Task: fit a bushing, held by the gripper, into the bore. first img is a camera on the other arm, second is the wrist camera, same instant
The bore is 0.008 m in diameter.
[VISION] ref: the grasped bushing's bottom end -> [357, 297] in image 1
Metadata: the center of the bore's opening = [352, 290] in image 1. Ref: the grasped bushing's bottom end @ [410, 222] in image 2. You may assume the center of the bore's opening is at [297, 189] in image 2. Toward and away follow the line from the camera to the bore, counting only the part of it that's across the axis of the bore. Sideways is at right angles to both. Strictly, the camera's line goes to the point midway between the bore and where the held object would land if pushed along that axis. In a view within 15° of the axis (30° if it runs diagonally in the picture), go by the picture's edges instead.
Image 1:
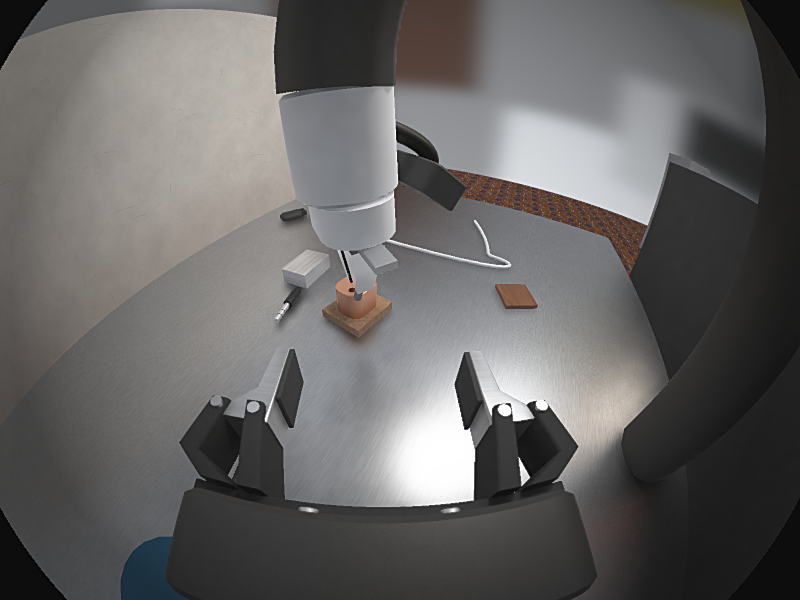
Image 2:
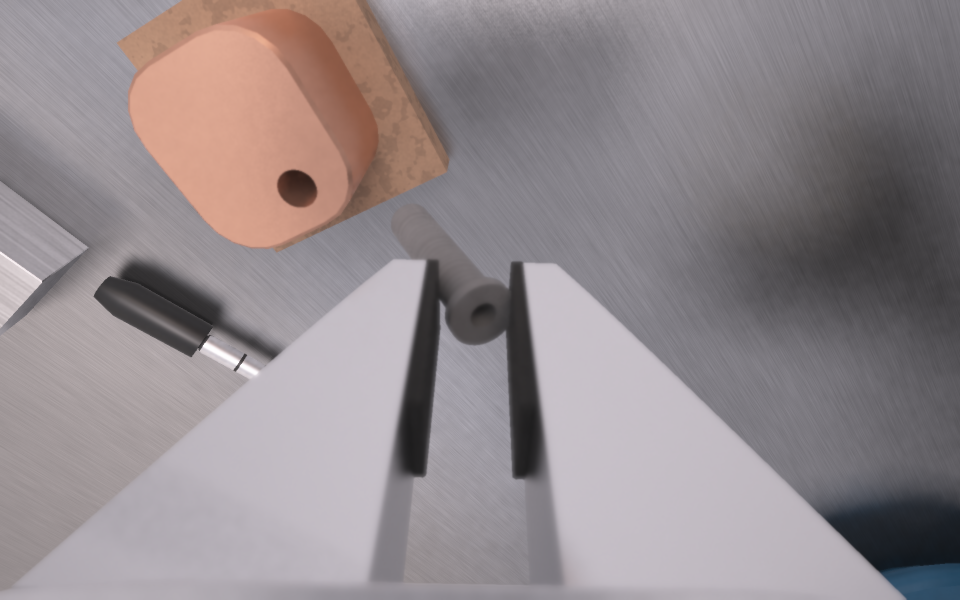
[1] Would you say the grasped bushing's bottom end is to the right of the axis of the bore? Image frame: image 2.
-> Yes
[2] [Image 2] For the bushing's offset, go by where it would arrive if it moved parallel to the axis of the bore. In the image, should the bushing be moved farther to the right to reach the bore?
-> No
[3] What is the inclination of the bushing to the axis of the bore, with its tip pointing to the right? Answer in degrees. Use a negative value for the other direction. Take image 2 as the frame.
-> -21.4
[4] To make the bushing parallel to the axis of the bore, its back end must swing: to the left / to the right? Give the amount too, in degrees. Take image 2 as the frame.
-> Left, 21.4°
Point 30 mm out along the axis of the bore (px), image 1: [350, 264]
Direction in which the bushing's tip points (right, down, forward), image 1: [-0.22, 0.50, 0.84]
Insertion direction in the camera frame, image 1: [-0.04, 0.80, 0.59]
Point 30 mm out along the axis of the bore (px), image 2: [240, 259]
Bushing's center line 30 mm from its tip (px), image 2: [472, 301]
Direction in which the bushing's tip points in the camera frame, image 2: [-0.41, -0.51, 0.76]
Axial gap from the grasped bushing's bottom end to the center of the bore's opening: 8 mm
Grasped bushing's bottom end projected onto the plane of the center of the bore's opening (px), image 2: [415, 205]
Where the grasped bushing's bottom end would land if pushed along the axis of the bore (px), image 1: [358, 304]
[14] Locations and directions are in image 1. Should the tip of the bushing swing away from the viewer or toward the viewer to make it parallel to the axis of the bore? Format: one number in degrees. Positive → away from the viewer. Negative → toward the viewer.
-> -24.0
